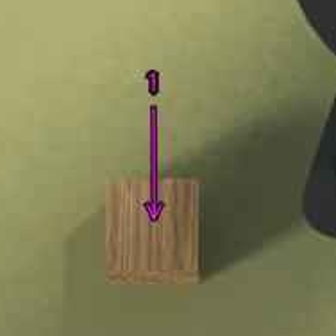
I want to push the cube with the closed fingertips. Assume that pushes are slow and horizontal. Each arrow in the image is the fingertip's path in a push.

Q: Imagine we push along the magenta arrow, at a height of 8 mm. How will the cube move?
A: It slides along with almost no turn.

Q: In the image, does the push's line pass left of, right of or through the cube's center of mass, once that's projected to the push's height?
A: Through it

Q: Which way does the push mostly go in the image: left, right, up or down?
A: down
